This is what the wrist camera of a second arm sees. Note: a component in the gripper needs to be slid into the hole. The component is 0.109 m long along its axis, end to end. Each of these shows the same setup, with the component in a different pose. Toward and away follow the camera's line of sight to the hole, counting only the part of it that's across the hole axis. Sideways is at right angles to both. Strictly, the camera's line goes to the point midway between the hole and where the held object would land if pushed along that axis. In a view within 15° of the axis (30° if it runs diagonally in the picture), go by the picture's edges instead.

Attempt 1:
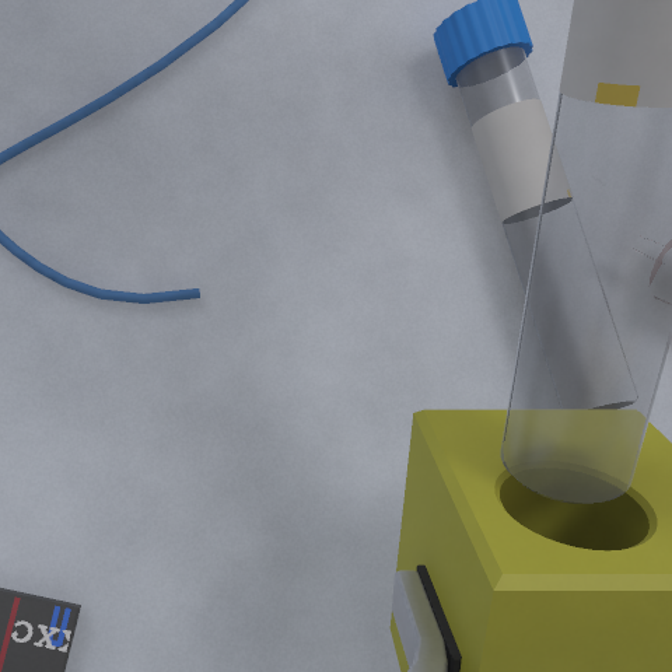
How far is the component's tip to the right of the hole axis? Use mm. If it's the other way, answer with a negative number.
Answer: -2.2
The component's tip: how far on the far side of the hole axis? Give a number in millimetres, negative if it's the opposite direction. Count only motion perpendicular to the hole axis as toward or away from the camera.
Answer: 5.2
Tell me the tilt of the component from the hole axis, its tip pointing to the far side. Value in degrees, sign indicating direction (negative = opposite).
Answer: 5.5
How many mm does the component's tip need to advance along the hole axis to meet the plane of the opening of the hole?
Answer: 2.1 mm

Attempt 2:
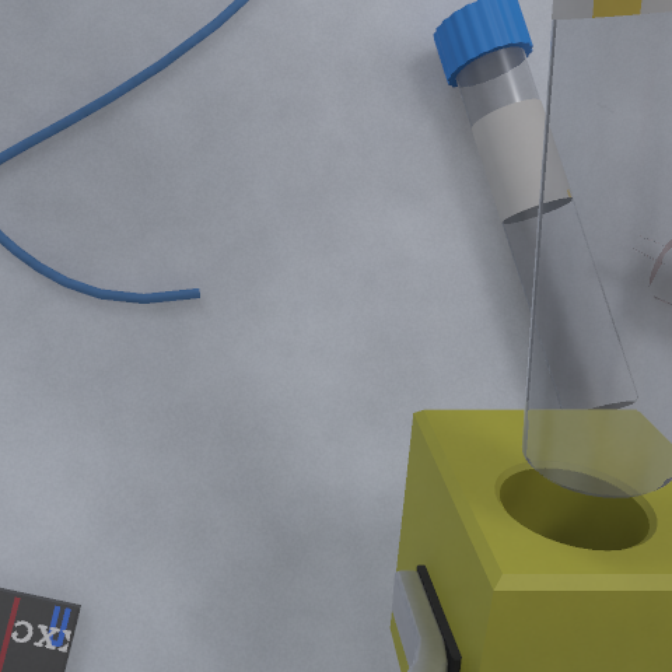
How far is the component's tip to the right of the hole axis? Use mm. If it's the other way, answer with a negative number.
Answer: 1.6
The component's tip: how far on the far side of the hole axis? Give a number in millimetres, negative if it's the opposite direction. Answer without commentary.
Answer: -5.6
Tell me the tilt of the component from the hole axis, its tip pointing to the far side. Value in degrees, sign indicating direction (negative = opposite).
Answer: 2.7
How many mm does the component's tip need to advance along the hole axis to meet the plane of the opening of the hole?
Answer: 10.5 mm

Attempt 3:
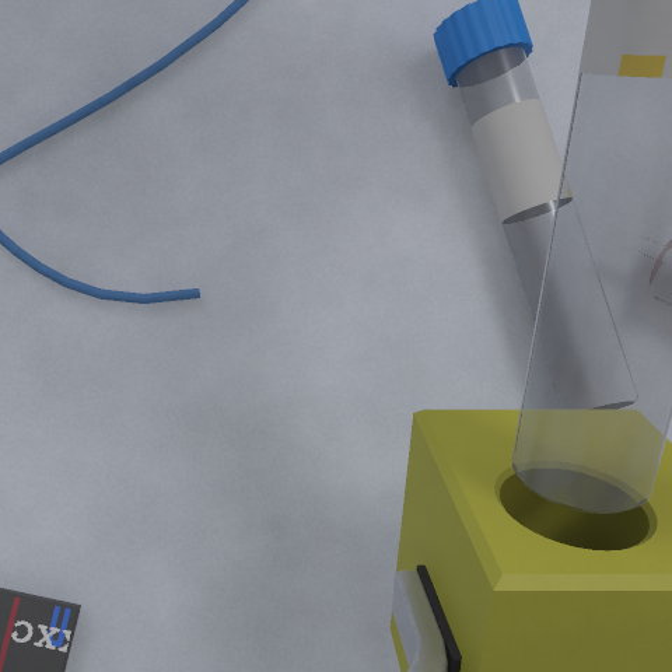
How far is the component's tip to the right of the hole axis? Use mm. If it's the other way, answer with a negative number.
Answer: 0.0
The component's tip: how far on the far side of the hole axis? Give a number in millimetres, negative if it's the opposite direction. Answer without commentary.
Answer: 0.0
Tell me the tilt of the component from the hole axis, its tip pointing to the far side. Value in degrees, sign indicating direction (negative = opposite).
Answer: 0.0
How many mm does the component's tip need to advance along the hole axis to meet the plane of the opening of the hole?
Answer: 3.9 mm

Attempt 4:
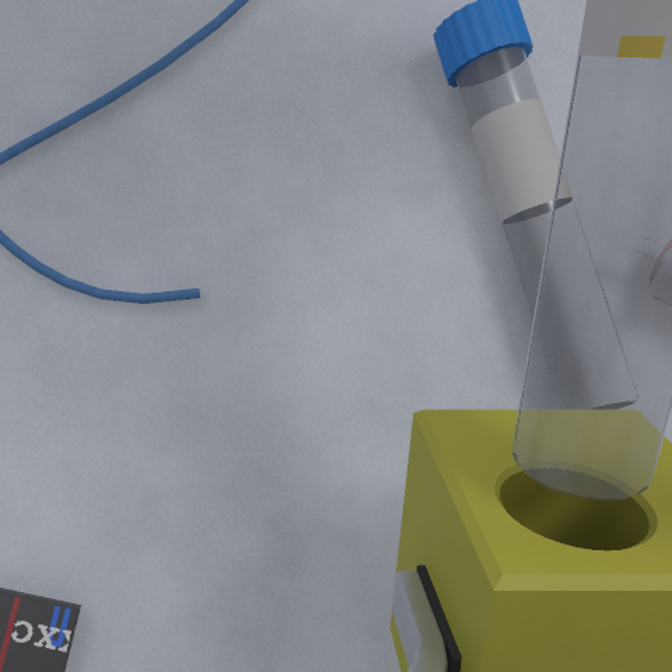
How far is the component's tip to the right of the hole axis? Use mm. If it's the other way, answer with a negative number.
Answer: -0.2
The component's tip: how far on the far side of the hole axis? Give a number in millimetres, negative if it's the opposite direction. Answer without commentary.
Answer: 0.1
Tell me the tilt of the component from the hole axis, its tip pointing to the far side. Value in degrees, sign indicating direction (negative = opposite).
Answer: -0.1
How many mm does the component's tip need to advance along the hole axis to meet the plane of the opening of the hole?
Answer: 5.8 mm

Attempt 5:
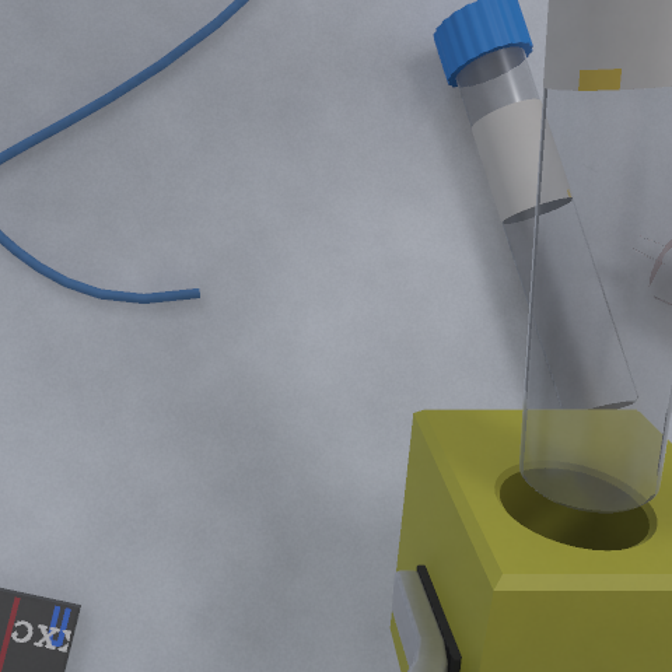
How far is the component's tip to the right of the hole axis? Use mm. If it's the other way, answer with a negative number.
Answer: 1.1
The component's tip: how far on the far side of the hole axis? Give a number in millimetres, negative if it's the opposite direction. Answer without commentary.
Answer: 1.8
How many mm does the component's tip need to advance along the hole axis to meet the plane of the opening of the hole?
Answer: 3.3 mm

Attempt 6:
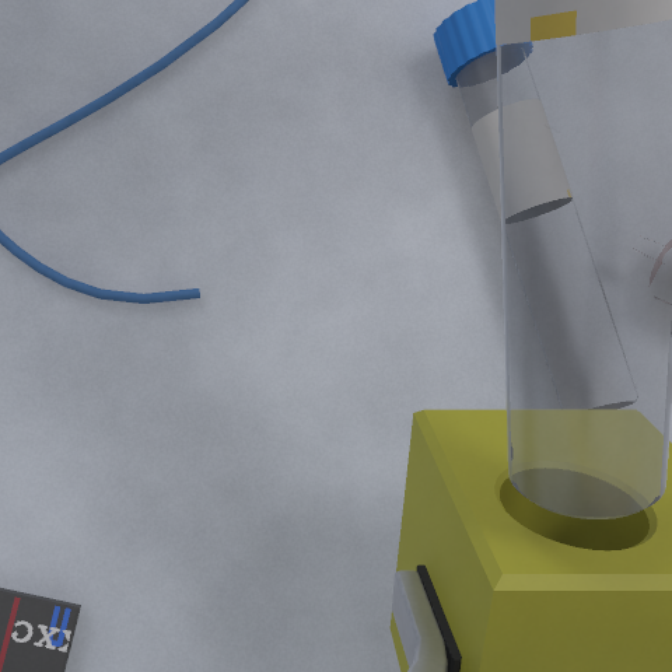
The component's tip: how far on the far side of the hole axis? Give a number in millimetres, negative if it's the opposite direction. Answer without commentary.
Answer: -9.3
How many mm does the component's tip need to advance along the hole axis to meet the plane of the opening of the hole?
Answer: 9.2 mm

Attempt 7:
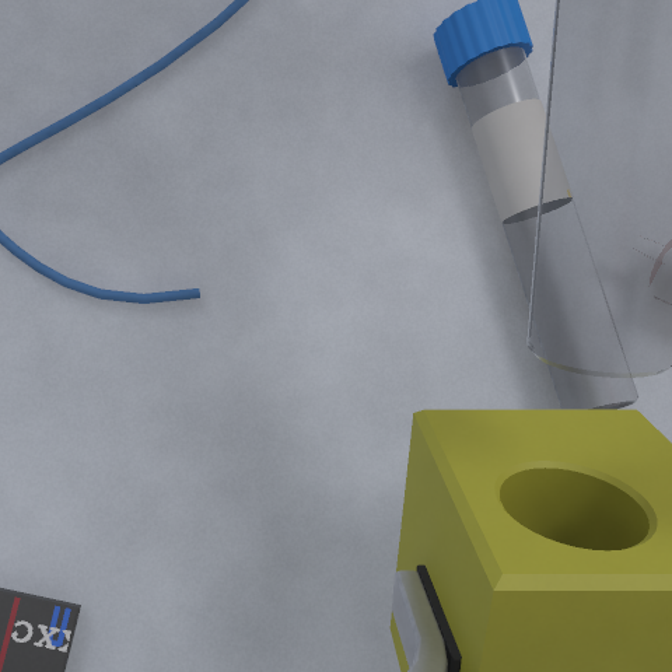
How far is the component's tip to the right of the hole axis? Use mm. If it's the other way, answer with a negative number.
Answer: -0.6
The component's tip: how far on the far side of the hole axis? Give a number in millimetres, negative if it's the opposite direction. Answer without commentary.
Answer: 0.1
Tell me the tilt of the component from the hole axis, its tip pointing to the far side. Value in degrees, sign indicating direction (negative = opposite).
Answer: -2.9
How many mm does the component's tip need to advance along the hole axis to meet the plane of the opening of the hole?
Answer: 23.0 mm

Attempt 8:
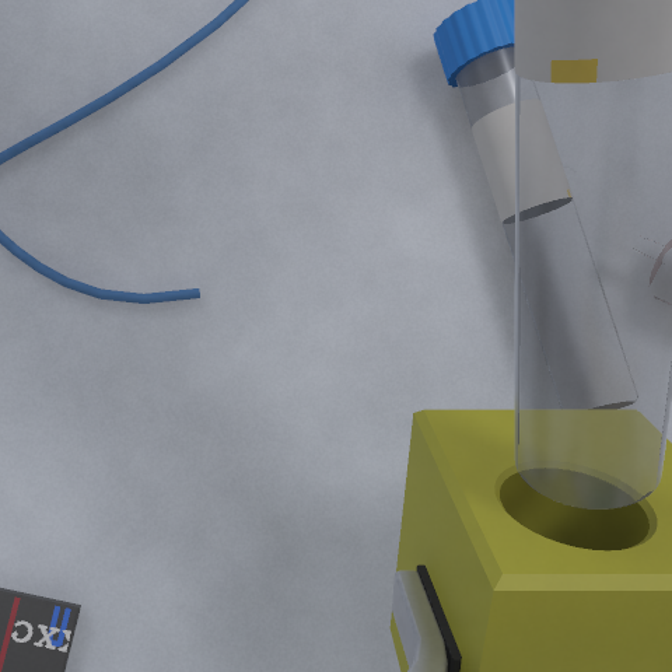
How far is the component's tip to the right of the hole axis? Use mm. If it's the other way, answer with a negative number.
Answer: 0.6
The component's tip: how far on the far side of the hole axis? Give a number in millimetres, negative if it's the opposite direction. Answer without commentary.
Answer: -2.0
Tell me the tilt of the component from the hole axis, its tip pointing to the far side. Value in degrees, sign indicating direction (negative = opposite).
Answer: 10.9
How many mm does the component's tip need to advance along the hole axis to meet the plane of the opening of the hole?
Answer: 7.1 mm
